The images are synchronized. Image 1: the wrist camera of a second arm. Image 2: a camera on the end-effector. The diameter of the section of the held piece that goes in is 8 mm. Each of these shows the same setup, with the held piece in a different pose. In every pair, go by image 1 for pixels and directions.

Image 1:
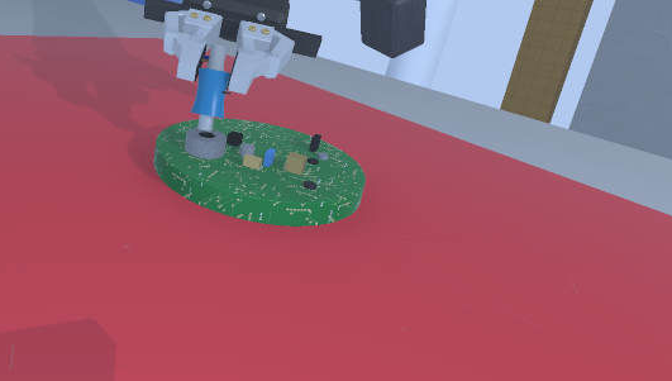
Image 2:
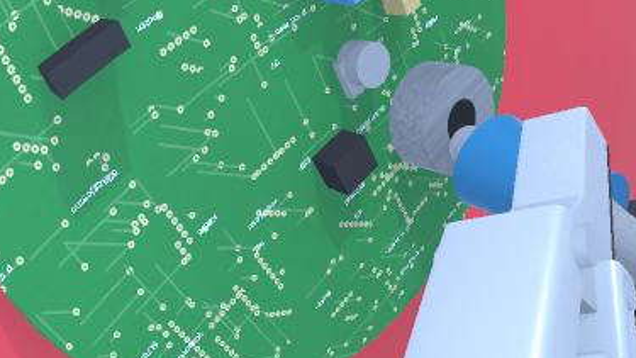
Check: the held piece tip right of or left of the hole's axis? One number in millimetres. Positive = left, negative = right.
1.6
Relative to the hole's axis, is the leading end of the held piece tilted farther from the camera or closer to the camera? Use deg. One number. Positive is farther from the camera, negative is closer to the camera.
-16
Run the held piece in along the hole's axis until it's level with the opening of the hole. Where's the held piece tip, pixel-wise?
[204, 132]

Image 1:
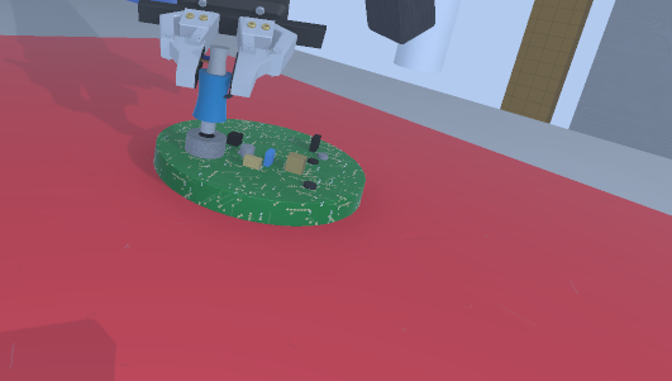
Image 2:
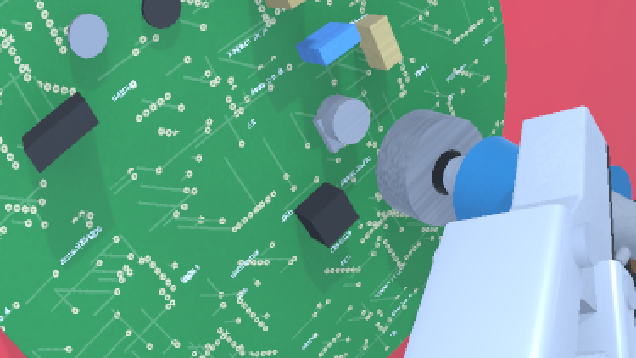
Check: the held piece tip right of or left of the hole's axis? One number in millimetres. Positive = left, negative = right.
0.0
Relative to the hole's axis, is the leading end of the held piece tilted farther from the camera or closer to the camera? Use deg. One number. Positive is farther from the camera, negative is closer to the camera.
0
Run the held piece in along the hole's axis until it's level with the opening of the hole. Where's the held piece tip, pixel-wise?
[206, 134]
